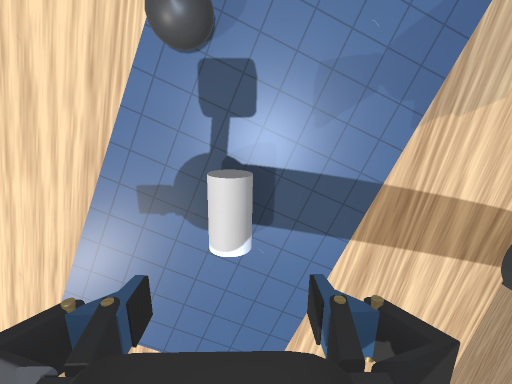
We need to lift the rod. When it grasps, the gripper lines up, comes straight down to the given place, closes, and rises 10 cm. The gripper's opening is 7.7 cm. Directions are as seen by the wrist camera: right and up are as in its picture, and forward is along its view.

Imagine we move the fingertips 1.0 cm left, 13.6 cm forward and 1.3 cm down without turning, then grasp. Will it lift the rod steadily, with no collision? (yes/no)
no
